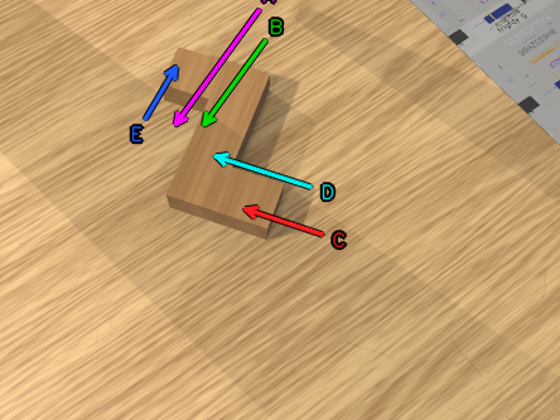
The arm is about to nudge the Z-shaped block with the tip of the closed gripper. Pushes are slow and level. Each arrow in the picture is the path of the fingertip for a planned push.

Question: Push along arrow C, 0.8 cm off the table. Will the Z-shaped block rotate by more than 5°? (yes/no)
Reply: yes

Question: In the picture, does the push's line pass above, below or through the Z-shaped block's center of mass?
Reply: Below it

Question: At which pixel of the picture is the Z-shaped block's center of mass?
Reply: (220, 139)

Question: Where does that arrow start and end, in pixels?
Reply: From (322, 234) to (245, 209)
